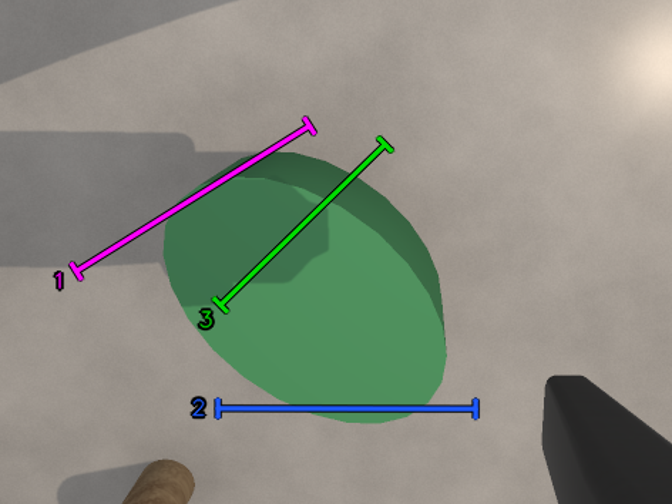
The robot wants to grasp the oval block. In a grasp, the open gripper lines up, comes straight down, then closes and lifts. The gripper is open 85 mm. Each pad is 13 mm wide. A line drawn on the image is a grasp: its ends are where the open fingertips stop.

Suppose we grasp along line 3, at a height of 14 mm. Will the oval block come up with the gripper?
Yes.
